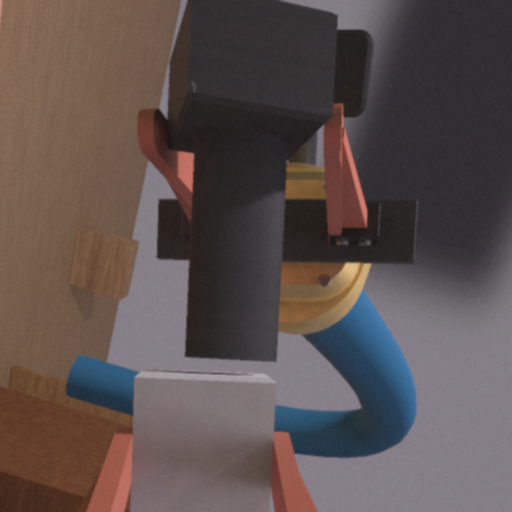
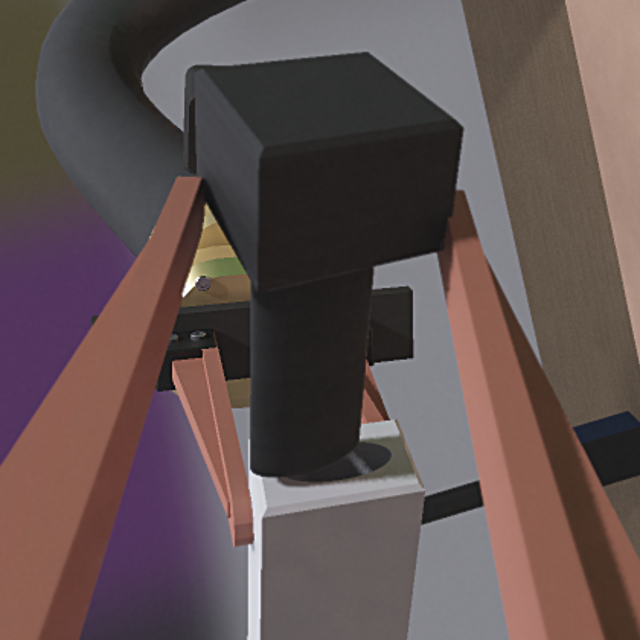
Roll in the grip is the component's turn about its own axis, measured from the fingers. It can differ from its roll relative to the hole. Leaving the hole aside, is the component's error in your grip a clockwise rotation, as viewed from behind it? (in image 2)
No

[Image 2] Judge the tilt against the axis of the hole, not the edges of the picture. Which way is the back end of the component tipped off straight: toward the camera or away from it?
The back end is tipped toward the camera.

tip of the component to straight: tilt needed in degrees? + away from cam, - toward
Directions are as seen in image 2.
-2°

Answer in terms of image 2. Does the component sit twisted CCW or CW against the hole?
It sits twisted 12° CCW.

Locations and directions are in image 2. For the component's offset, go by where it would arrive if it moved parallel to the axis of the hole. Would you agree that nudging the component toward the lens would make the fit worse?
Yes

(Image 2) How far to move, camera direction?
1 mm away from the camera.

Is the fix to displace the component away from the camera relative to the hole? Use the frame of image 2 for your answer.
Yes

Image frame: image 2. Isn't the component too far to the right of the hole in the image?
No
